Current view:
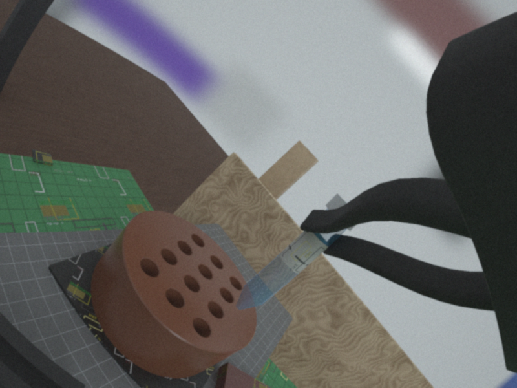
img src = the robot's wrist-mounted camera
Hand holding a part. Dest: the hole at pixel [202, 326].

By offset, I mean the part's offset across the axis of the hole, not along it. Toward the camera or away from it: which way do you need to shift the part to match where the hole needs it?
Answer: Away
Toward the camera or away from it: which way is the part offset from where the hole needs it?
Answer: Toward
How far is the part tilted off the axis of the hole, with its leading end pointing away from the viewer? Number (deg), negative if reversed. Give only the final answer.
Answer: 1.2
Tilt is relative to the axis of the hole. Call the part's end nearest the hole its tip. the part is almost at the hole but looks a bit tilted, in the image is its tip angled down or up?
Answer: its tip is angled down.
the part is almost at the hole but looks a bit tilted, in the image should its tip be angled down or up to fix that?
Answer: its tip should be angled up.
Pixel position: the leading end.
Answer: (238, 307)
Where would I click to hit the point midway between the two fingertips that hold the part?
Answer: (318, 232)
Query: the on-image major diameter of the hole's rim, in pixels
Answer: 23
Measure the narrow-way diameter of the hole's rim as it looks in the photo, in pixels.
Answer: 14
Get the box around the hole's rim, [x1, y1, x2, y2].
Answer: [193, 317, 211, 337]
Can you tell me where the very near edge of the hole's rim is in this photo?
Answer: (196, 331)
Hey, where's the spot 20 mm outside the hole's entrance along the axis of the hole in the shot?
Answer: (216, 316)
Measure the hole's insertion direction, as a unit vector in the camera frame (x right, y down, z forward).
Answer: [-0.72, 0.67, 0.21]
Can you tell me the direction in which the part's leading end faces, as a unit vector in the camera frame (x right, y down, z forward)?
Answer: [-0.68, 0.71, 0.21]
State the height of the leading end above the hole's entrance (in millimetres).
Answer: 53.6
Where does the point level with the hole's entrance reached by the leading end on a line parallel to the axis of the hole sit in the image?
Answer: (194, 337)
